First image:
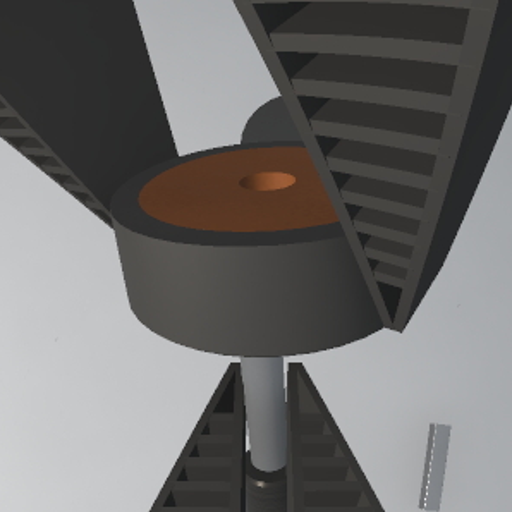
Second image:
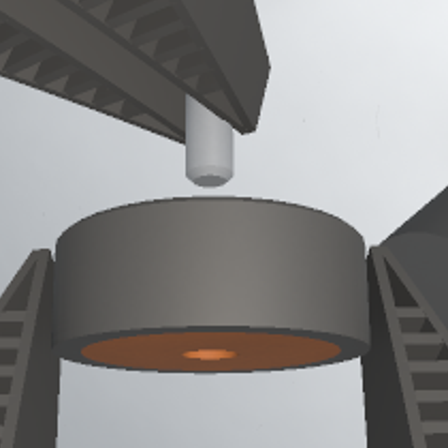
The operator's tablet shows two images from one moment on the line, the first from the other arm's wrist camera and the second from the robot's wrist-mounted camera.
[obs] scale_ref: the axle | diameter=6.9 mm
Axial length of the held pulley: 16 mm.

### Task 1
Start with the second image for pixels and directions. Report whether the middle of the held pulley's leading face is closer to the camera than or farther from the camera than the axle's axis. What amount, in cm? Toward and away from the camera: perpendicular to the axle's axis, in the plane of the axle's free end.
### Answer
0.43 cm farther
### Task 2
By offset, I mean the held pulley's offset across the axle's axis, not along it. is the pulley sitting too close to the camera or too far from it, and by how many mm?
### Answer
too far from the camera, 4.3 mm
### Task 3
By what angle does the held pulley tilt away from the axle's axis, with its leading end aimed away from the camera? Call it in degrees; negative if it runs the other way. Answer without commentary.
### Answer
0.0
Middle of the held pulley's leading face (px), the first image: [273, 276]
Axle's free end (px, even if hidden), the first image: [259, 335]
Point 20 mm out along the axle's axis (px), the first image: [249, 217]
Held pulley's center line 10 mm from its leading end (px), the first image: [269, 216]
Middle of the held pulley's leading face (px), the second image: [210, 248]
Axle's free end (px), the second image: [209, 181]
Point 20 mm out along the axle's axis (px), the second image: [211, 319]
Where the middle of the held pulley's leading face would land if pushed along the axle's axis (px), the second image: [209, 192]
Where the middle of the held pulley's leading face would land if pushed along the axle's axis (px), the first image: [276, 323]
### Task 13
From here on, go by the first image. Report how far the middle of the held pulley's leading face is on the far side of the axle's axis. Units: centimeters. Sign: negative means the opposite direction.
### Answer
+0.33
